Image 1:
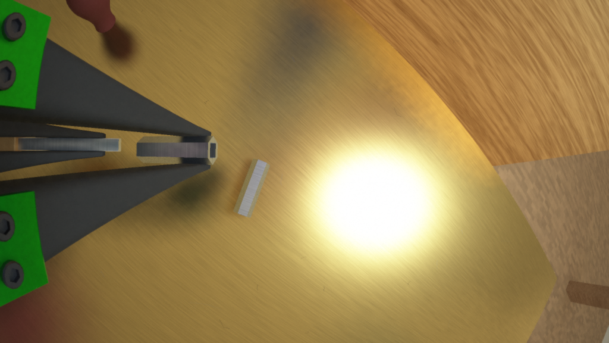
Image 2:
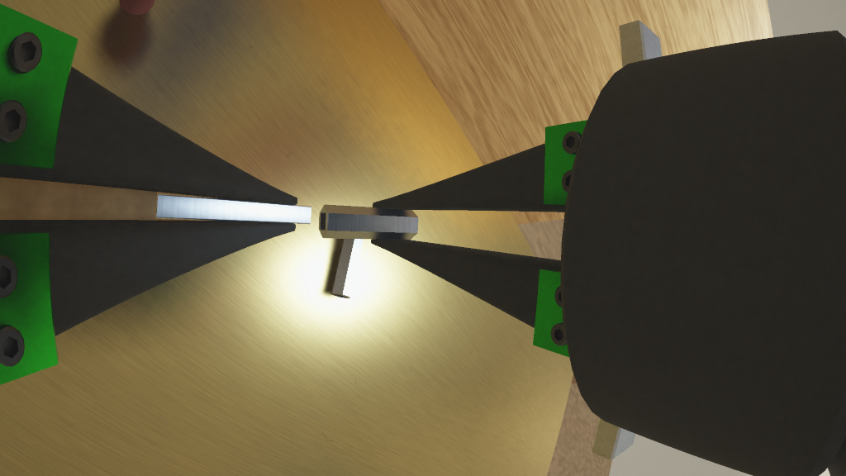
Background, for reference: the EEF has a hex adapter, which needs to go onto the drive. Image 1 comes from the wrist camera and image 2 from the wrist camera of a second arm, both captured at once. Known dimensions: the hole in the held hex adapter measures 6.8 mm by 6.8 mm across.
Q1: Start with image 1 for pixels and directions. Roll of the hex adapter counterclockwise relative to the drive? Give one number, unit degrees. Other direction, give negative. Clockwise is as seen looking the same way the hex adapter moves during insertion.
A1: -1
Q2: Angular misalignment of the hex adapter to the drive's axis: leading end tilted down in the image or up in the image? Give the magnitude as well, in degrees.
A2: 1 deg down
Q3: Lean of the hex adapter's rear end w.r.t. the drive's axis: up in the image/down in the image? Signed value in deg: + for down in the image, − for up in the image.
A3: -1
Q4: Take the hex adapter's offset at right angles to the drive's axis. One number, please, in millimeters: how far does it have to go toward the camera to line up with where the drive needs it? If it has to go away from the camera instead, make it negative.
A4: +2 mm
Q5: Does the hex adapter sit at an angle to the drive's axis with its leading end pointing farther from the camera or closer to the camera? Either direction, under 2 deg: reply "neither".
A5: Farther
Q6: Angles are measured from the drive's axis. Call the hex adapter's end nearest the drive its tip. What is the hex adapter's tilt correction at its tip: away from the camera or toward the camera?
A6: The tip needs 30° toward the camera.
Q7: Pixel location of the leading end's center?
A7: (142, 149)
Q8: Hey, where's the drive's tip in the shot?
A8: (119, 144)
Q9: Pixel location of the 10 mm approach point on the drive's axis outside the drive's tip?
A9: (138, 145)
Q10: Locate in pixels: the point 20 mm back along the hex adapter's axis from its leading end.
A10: (175, 149)
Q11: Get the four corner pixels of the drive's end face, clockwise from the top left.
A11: (118, 138), (121, 138), (120, 151), (118, 151)
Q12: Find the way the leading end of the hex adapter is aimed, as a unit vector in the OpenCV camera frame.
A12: [-1.00, -0.04, 0.06]
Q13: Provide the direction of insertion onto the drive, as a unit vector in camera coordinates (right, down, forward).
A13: [-0.90, -0.02, -0.44]
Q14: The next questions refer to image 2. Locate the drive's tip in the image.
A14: (304, 214)
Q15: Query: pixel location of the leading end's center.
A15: (322, 221)
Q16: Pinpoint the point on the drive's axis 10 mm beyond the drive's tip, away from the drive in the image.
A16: (323, 216)
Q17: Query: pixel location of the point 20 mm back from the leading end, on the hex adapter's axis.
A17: (369, 223)
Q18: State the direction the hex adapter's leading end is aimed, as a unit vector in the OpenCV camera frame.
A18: [-0.84, -0.02, -0.54]
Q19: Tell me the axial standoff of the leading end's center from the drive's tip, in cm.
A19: 1.2
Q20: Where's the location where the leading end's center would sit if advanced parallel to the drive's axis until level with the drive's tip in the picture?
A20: (300, 220)
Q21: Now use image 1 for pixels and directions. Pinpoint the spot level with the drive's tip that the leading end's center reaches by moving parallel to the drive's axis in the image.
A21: (120, 149)
